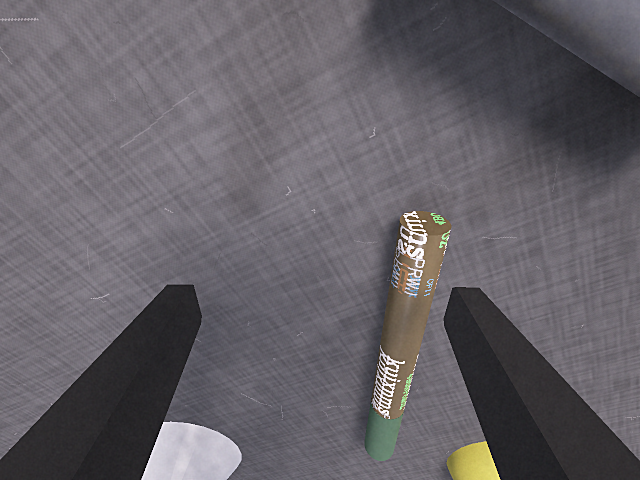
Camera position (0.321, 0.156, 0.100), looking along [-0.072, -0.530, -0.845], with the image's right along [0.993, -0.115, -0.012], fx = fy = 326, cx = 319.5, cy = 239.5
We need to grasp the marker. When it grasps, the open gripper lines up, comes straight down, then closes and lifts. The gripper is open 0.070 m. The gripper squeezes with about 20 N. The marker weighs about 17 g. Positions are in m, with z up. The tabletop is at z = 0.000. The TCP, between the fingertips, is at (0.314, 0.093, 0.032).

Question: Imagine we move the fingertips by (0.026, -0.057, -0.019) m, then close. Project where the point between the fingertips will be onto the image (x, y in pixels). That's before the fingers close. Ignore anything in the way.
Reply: (401, 367)

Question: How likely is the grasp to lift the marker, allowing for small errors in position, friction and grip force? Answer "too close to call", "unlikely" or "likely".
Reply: too close to call

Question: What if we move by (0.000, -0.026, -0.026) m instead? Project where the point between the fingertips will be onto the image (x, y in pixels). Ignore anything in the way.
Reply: (330, 305)

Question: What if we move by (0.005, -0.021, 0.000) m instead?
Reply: (345, 350)
